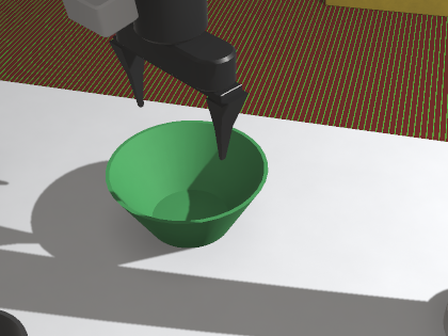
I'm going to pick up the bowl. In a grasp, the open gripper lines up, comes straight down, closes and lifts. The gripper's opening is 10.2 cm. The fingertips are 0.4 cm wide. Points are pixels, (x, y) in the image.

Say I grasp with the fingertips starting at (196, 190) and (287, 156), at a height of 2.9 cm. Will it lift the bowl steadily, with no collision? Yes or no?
No
